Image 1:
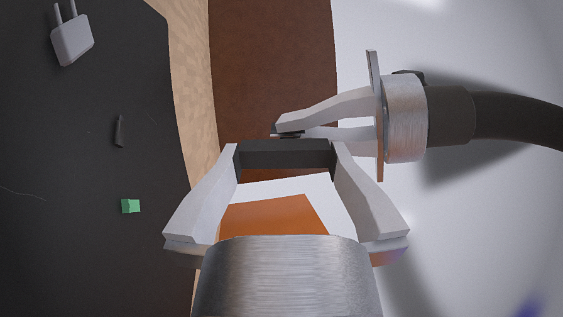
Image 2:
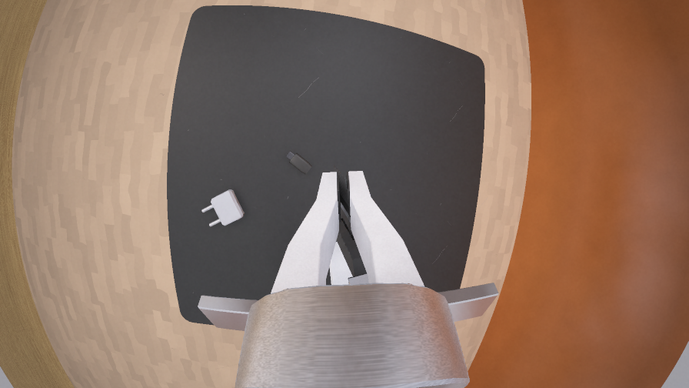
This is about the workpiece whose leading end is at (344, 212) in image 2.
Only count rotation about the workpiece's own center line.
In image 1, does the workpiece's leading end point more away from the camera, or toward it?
toward
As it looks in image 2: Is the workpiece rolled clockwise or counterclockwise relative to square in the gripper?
counterclockwise
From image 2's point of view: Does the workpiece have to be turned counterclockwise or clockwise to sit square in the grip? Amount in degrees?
13° clockwise
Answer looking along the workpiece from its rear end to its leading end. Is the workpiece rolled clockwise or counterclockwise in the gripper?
counterclockwise
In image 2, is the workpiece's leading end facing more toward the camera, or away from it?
away
